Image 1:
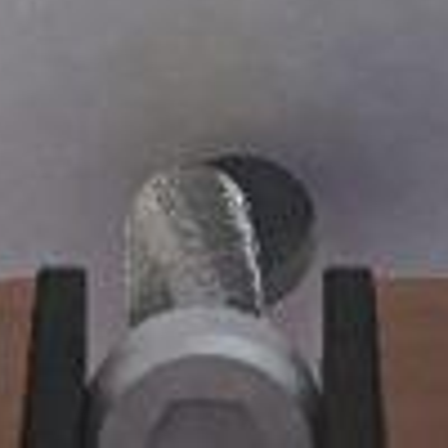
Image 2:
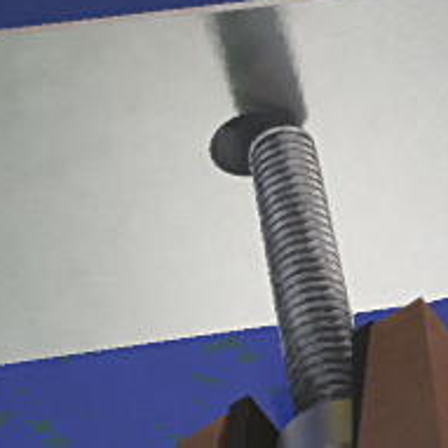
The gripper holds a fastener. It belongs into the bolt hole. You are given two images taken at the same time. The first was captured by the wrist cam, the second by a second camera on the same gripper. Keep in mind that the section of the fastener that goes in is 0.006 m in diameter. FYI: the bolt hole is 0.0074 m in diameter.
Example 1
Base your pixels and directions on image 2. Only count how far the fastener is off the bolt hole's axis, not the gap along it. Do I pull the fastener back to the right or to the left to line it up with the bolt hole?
left

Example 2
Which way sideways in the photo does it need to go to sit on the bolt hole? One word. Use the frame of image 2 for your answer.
left

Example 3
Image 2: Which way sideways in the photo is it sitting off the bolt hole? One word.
right
